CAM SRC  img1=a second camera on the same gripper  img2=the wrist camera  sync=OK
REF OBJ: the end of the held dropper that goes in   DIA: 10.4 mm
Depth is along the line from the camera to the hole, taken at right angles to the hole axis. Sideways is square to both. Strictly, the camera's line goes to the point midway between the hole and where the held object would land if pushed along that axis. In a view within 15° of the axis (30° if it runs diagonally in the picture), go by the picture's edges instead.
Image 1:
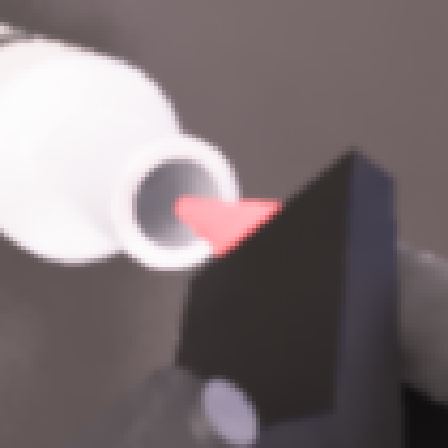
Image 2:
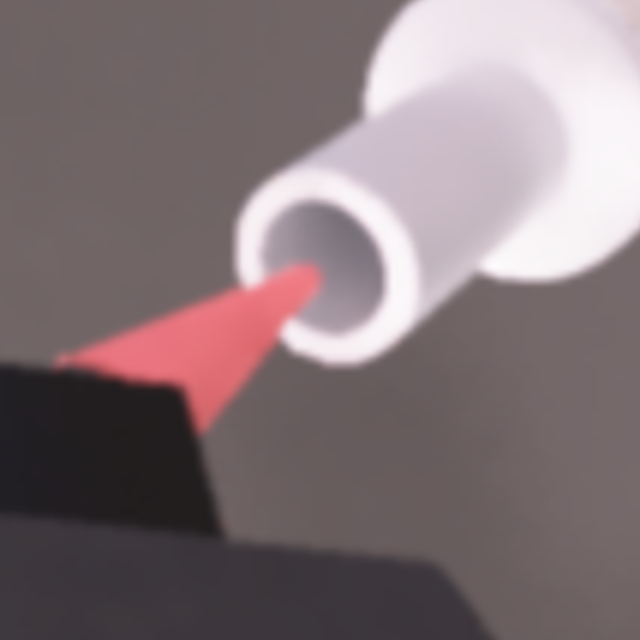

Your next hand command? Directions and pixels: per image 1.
It's lined up and straight, so push it straight in.
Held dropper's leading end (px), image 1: (185, 207)
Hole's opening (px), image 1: (177, 204)
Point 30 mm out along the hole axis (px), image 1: (283, 254)
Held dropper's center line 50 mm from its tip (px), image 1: (387, 302)
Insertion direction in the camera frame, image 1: [-0.51, -0.11, 0.86]
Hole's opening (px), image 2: (323, 267)
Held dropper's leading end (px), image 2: (308, 277)
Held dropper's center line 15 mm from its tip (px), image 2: (207, 351)
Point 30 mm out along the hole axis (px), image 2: (111, 426)
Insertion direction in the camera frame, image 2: [0.52, -0.31, 0.80]
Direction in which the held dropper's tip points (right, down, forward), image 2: [0.52, -0.30, 0.80]
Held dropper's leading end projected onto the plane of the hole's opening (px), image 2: (322, 266)
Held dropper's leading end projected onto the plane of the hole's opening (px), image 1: (178, 204)
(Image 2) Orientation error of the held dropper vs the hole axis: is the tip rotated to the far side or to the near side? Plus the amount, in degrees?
0.0 degrees
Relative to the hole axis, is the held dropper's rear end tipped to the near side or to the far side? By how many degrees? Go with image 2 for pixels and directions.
0.0 degrees
